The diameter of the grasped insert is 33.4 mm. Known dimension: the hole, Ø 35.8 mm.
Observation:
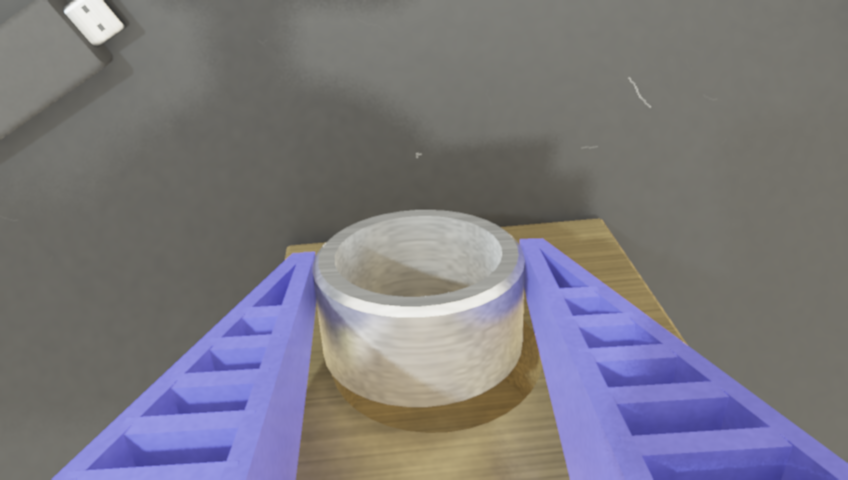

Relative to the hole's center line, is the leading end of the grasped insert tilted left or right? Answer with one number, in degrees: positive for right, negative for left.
0
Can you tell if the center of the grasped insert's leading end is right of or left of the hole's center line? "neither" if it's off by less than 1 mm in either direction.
Left
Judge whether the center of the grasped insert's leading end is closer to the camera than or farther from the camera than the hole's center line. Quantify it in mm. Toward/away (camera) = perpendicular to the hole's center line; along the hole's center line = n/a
Farther, 0.7 mm
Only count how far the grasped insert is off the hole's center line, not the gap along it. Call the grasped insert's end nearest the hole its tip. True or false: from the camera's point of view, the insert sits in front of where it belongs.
False
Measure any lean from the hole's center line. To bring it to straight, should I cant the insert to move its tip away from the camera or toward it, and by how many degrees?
Tip away from the camera, 3°
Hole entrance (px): x=436, y=352
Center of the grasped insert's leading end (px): x=422, y=339
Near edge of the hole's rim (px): x=441, y=432
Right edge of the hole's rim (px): x=540, y=347
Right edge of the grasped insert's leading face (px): x=520, y=334
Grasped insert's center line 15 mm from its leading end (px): x=418, y=262
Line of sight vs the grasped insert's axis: 54°
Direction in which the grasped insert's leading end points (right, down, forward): [0.04, 0.89, 0.46]
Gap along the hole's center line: 2.5 mm
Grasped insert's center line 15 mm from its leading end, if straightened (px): x=418, y=265
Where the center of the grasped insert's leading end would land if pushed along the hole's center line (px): x=423, y=350
